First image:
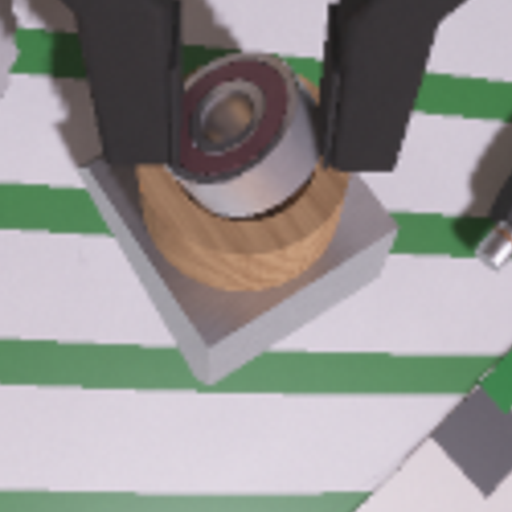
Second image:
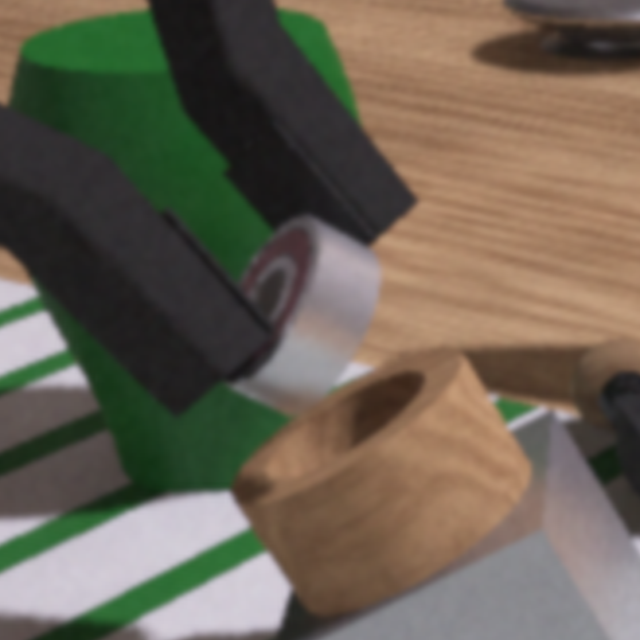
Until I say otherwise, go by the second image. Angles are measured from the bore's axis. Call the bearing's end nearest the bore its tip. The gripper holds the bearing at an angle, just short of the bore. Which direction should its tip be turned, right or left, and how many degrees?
Left, 28 degrees
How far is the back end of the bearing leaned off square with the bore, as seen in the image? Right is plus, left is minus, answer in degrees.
-28°
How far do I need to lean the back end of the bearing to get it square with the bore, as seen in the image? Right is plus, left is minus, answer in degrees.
28°
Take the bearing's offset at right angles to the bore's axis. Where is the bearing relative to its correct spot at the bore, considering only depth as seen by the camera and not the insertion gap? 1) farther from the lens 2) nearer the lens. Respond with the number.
2
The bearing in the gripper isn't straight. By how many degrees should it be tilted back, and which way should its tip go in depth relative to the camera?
13°, tip toward the camera
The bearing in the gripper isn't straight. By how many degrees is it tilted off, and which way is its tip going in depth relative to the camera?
13°, tip away from the camera
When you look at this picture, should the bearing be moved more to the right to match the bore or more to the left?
left
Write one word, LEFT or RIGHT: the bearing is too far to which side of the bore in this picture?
RIGHT
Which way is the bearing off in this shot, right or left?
It's off to the right.
